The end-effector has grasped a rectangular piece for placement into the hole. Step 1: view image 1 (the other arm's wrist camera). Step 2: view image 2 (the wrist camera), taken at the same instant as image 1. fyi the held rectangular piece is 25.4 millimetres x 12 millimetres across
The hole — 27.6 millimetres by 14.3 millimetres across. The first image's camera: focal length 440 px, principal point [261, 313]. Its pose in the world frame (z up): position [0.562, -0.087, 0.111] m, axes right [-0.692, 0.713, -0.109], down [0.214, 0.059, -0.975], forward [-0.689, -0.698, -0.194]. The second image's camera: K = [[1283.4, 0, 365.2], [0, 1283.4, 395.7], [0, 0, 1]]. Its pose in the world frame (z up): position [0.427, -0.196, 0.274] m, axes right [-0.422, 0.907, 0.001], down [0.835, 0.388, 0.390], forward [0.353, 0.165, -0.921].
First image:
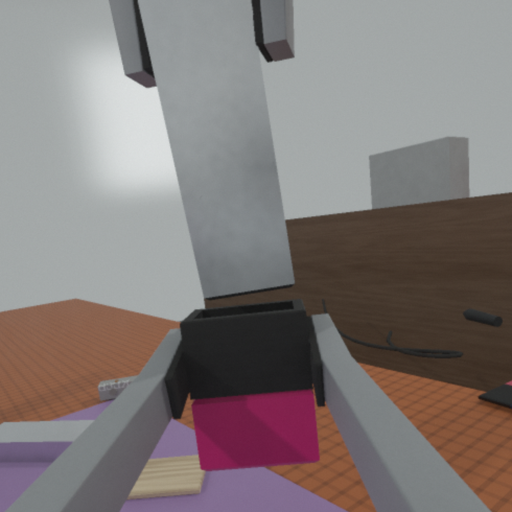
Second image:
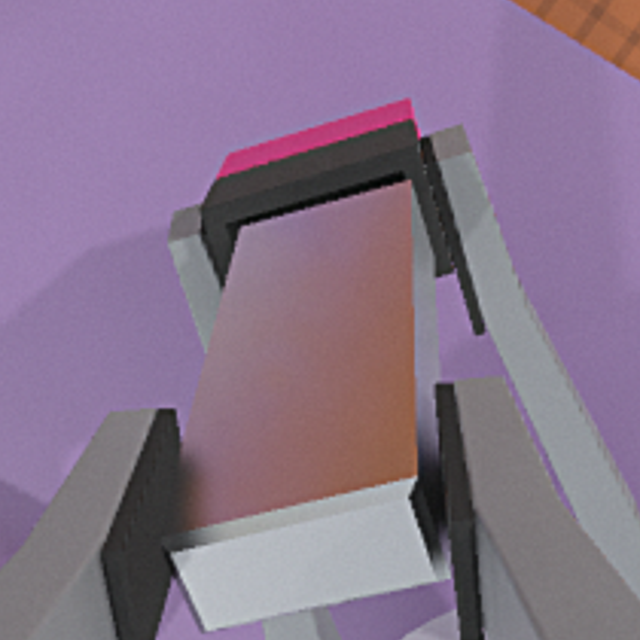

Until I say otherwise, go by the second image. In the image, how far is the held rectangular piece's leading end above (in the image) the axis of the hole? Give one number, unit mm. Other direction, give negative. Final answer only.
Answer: 2.1
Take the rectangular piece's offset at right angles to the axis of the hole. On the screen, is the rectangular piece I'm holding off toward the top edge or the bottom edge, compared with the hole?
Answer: top
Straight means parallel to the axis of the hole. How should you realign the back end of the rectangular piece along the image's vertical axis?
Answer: Tilt it up
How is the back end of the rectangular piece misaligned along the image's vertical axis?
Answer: Tilted down
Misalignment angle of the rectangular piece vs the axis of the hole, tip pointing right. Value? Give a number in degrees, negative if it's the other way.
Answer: 1
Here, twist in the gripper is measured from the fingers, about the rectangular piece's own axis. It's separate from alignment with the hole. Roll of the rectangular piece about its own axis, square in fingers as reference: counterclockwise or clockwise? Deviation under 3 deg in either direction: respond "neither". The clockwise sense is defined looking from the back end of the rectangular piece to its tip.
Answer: counterclockwise
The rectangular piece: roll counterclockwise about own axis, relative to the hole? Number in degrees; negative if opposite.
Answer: 0
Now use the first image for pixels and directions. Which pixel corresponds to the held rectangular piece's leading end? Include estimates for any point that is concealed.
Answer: [250, 289]
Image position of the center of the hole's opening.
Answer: [245, 309]
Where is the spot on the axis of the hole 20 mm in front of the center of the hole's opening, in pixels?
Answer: [236, 239]
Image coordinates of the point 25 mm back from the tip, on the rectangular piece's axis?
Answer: [234, 201]
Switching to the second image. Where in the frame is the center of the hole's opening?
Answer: [327, 242]
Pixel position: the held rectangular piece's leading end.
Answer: [337, 238]
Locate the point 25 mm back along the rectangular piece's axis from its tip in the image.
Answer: [329, 315]
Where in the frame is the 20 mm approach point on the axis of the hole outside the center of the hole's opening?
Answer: [322, 281]
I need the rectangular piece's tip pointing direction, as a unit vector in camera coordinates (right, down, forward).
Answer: [0.02, -0.50, 0.86]
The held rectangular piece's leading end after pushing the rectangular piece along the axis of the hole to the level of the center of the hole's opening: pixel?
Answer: [338, 228]
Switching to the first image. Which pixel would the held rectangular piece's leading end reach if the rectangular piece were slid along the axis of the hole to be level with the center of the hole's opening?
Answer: [252, 307]
